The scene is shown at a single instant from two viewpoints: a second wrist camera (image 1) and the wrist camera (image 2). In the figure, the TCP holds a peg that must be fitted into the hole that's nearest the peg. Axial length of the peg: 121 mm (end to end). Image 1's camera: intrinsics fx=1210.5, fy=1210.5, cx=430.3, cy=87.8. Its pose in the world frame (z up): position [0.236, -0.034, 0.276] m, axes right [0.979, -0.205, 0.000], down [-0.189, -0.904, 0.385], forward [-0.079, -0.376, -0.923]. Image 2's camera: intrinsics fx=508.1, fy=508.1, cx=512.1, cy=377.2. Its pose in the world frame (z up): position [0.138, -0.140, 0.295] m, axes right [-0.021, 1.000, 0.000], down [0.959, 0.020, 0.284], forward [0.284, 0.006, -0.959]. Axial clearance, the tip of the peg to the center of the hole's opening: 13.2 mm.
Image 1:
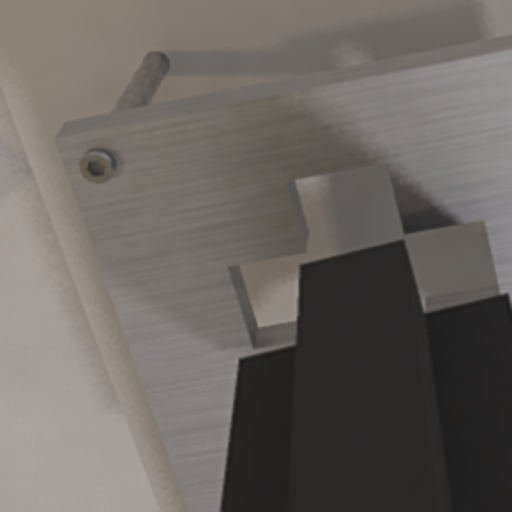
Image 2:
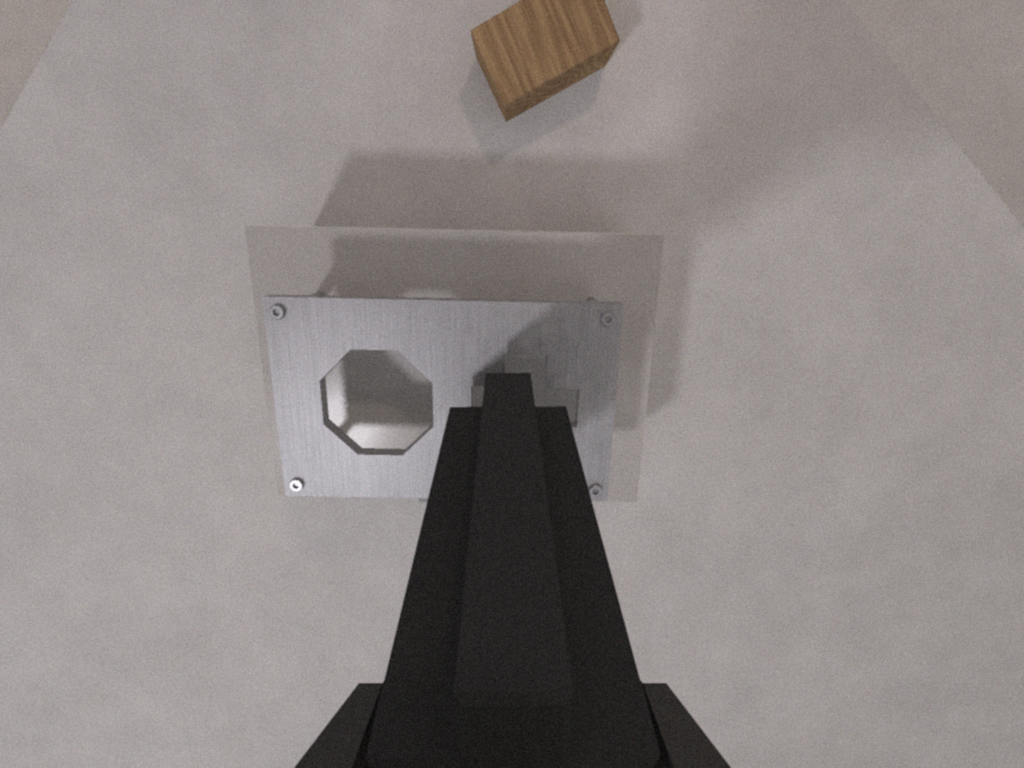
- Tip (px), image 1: [385, 364]
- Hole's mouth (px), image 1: [366, 286]
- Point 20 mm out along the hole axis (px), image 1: [359, 359]
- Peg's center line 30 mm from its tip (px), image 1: [395, 494]
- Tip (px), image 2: [508, 424]
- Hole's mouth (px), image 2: [524, 407]
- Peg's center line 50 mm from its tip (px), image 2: [509, 506]
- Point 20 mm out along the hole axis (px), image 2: [525, 426]
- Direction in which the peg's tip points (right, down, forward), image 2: [-0.01, -0.36, 0.93]
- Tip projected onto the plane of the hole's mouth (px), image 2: [508, 412]
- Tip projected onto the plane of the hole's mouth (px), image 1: [388, 316]
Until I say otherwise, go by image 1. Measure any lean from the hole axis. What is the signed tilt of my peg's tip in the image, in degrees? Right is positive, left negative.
-4°
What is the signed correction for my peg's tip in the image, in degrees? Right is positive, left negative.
4°
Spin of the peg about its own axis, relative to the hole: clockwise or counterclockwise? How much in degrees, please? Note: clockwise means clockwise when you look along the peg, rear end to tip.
Counterclockwise, 1°
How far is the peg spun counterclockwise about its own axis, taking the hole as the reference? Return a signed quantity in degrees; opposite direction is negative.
+1
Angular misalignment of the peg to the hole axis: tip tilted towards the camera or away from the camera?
Away
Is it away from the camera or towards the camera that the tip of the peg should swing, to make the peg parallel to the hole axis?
Towards
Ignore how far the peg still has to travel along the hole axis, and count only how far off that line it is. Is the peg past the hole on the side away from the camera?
Yes
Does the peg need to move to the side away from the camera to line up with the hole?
No
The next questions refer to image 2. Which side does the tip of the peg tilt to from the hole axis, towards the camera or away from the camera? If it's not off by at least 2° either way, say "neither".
Towards
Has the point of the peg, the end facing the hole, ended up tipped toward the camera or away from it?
Toward the camera
